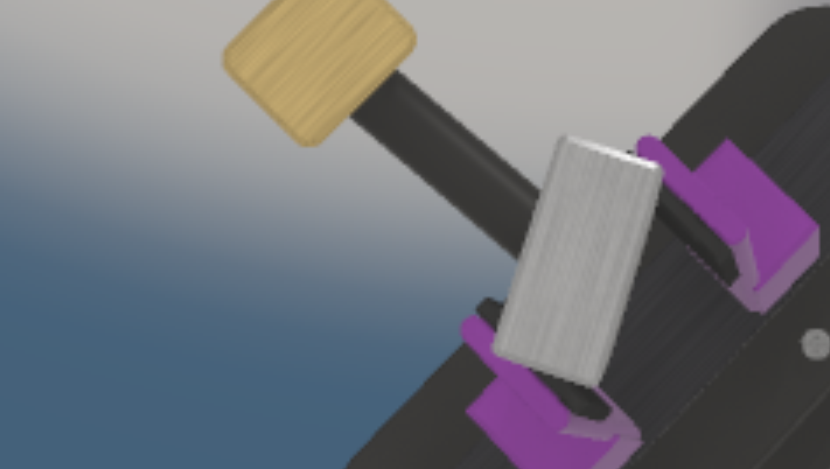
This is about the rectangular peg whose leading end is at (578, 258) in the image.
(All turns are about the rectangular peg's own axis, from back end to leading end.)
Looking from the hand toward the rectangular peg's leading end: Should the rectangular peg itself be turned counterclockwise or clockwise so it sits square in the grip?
counterclockwise
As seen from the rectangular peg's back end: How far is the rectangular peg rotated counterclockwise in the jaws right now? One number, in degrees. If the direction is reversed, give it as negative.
-27
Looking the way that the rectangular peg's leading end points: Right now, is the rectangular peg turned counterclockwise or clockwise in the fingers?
clockwise
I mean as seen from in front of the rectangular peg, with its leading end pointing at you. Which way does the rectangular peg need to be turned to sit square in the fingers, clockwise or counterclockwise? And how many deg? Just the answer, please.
clockwise, 27°
